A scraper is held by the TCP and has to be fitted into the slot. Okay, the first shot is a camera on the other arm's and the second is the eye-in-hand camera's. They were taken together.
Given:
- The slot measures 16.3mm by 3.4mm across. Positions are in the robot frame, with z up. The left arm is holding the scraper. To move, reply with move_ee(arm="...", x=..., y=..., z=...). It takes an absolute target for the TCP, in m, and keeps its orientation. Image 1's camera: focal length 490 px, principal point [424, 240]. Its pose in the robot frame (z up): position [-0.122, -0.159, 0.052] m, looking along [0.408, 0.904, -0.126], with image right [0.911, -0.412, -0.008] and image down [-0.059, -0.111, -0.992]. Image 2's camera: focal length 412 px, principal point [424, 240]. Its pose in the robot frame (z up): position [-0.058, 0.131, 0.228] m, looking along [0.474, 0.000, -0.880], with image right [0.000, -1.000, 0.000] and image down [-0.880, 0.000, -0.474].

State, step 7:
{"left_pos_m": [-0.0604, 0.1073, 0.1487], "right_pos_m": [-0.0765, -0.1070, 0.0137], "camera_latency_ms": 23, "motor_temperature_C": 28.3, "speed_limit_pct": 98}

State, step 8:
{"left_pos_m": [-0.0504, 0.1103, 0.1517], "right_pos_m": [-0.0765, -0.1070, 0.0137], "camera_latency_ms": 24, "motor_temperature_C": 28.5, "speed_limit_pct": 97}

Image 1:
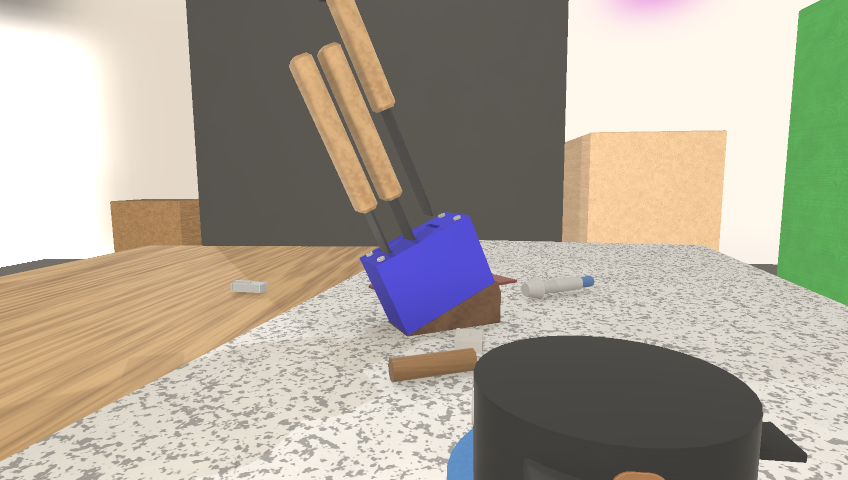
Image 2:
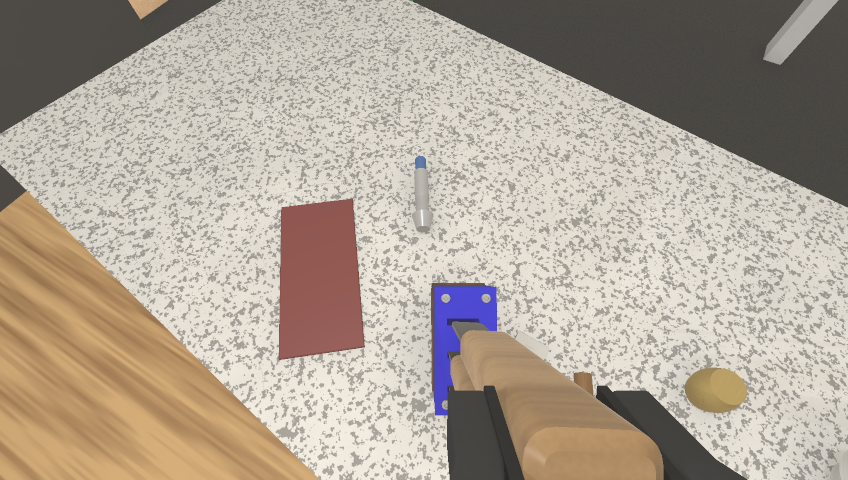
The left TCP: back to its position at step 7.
move_ee(arm="left", x=-0.0604, y=0.1073, z=0.1487)
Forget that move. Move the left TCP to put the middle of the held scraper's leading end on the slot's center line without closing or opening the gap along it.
move_ee(arm="left", x=-0.0508, y=0.1107, z=0.1515)
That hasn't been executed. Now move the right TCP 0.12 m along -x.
move_ee(arm="right", x=-0.1965, y=-0.1070, z=0.0137)
